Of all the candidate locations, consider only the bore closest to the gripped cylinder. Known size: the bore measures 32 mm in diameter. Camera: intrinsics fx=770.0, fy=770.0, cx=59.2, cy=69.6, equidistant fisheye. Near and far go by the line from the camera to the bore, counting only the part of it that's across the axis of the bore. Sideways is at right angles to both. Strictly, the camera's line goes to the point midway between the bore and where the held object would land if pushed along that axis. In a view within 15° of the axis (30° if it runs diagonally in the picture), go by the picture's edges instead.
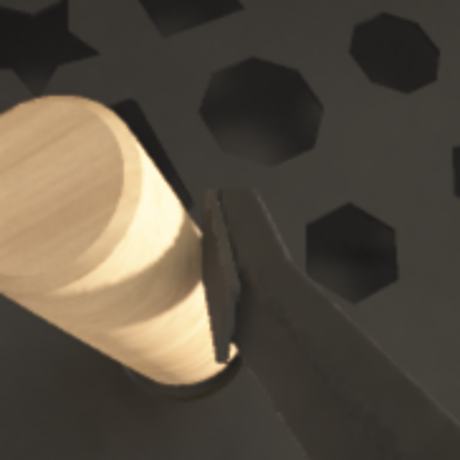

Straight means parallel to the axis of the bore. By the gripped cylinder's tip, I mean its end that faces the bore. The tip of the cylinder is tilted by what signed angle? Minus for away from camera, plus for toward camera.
-11°
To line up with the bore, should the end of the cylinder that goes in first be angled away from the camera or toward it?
toward
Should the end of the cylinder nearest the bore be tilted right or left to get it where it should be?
left
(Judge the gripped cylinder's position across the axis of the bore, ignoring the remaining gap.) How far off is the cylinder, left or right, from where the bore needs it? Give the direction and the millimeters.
1 mm left
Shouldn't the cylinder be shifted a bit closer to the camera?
No
